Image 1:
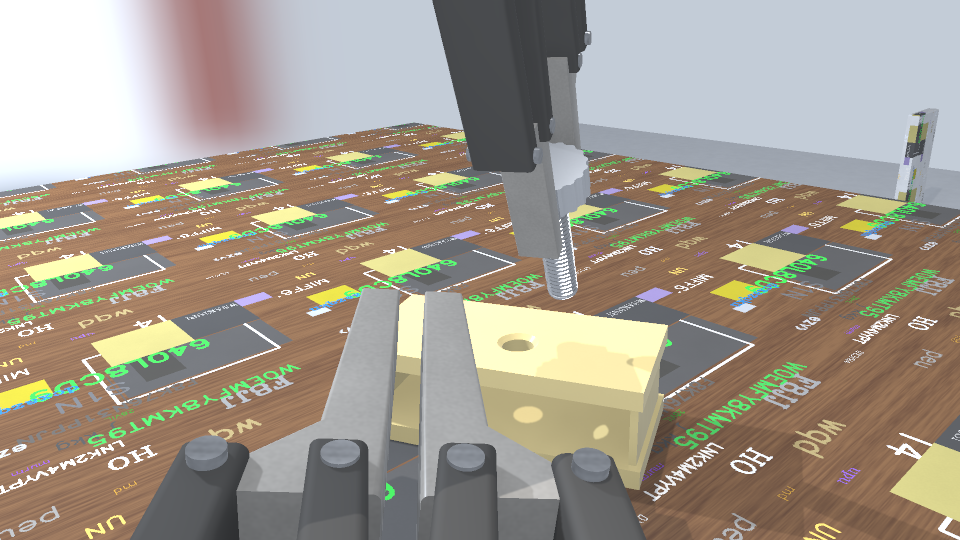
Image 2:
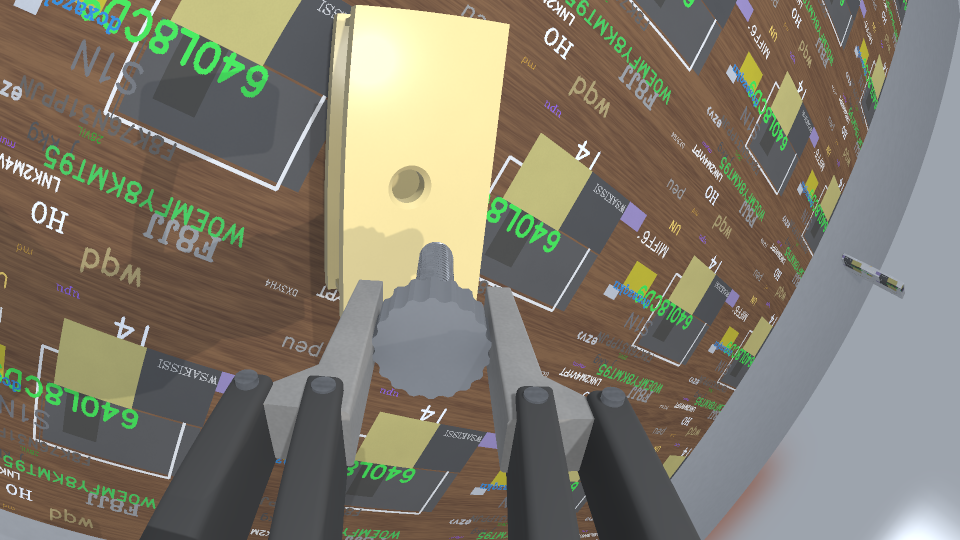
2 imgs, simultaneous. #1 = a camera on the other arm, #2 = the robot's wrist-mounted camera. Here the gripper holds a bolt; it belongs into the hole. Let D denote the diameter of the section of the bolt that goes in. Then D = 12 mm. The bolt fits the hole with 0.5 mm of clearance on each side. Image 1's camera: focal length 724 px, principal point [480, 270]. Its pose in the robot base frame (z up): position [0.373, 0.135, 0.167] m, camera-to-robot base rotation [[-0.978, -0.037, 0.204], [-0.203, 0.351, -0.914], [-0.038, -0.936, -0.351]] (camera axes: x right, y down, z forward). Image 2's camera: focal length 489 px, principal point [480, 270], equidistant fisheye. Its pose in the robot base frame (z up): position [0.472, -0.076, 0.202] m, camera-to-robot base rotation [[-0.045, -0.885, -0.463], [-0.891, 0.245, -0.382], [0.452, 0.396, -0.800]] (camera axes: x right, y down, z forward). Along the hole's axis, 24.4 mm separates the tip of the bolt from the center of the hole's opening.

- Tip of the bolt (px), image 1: [562, 289]
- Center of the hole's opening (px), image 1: [517, 342]
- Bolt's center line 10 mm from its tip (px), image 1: [560, 271]
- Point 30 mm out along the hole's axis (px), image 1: [516, 273]
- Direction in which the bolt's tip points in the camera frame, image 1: [0.18, 0.72, 0.67]
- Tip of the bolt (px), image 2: [436, 257]
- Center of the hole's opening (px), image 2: [410, 187]
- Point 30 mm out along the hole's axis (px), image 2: [440, 211]
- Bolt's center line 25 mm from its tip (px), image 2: [434, 288]
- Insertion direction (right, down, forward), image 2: [-0.45, -0.40, 0.80]
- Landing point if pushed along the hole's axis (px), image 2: [412, 233]
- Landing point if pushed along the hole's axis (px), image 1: [562, 345]
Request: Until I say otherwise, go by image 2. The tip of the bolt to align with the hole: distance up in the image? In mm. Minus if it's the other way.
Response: 18.5
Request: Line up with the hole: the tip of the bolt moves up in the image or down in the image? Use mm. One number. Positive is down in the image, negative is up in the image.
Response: -18.5
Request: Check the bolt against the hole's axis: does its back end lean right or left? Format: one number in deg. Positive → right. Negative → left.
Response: -23
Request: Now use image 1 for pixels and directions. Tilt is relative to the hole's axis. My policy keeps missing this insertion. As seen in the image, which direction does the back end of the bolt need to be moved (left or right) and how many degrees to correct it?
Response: Right, 7 degrees
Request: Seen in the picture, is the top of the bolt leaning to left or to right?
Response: left
